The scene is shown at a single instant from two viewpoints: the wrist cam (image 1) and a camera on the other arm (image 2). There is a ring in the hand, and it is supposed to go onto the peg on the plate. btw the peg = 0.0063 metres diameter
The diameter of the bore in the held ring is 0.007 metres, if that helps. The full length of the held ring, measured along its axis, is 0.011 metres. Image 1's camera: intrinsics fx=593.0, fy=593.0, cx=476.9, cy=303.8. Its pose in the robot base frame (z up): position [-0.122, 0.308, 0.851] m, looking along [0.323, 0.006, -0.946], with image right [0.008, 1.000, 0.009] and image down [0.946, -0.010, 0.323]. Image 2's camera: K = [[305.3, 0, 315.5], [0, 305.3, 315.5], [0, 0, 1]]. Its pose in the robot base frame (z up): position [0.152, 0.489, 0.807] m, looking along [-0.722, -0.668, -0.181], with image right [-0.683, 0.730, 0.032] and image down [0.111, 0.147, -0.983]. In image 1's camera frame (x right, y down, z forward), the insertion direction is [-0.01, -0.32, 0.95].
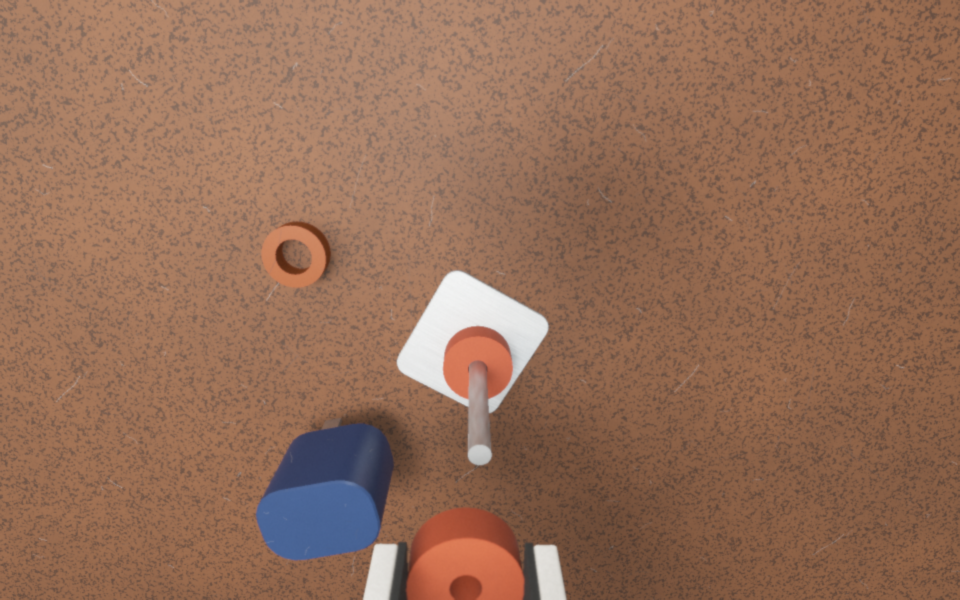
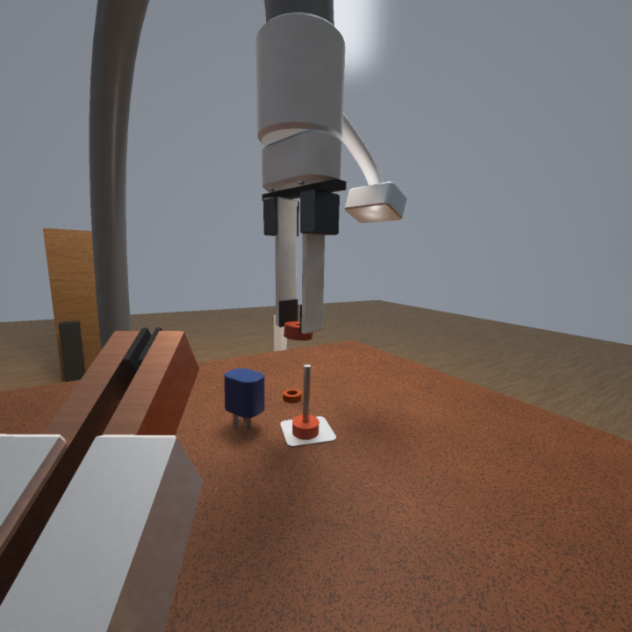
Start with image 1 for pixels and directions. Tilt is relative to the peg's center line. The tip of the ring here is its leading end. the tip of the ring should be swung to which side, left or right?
right
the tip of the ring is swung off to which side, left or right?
left
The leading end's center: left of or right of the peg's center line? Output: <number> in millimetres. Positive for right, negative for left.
-3.8
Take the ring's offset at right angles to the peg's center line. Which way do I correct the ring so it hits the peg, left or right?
right
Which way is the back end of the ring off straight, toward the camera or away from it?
Toward the camera, by 3°.
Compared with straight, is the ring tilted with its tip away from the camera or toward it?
It's tilted with its tip away from the camera.
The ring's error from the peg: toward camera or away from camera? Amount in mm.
Away from camera, 8.6 mm.
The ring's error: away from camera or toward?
Away from the camera.
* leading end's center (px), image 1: (464, 554)
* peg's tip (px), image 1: (479, 454)
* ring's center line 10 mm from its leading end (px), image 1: (465, 585)
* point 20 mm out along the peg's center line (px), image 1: (480, 502)
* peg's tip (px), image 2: (307, 365)
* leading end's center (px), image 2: (298, 337)
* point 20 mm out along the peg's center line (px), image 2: (308, 344)
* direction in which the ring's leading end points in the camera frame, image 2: [-0.10, 0.98, 0.16]
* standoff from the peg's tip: 27.0 mm
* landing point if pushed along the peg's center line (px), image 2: (297, 366)
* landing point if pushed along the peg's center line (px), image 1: (465, 482)
